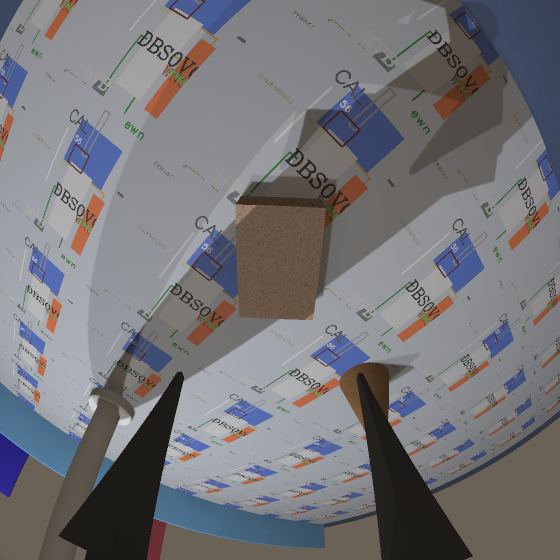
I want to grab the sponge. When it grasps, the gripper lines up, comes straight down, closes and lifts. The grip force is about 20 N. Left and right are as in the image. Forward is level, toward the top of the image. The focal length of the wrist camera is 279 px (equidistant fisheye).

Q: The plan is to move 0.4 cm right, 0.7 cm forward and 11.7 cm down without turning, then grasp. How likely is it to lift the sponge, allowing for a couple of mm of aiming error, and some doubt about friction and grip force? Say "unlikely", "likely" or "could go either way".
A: likely

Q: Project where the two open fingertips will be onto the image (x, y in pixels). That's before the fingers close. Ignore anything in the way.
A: [225, 266] and [334, 265]

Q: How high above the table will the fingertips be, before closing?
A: 2.6 cm

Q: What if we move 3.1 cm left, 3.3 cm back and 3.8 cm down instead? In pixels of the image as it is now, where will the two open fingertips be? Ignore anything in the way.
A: [168, 362] and [295, 366]

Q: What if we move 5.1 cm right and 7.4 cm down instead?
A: [278, 301] and [400, 299]

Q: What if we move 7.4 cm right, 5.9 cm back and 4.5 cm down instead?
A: [306, 382] and [417, 374]

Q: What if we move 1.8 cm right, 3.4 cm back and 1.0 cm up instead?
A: [220, 424] and [377, 421]
